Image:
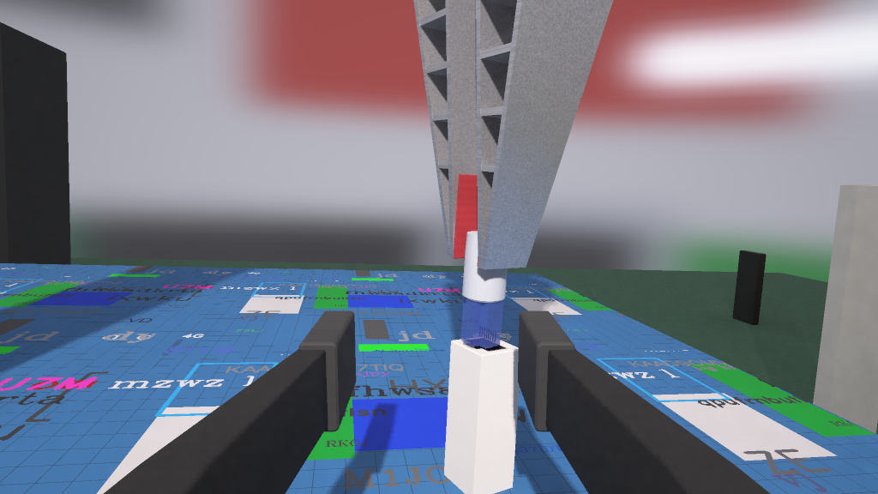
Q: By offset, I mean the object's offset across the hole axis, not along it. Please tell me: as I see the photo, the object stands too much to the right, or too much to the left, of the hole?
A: Too much to the left
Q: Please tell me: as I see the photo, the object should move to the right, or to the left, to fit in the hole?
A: To the right
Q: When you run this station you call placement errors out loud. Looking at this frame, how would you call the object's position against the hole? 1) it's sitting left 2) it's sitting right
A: 1
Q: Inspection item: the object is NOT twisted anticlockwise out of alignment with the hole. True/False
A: False
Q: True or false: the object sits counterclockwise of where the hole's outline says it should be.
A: True.
